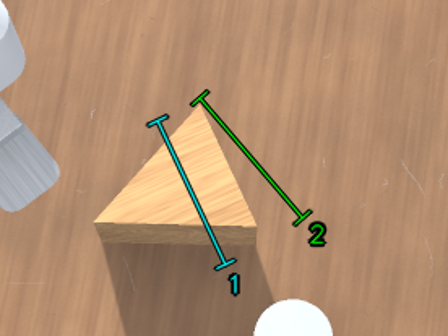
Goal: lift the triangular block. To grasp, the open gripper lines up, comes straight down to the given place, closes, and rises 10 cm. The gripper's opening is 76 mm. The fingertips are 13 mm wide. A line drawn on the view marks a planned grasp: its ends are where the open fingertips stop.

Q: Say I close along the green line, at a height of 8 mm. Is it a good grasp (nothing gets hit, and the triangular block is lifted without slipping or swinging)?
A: No.
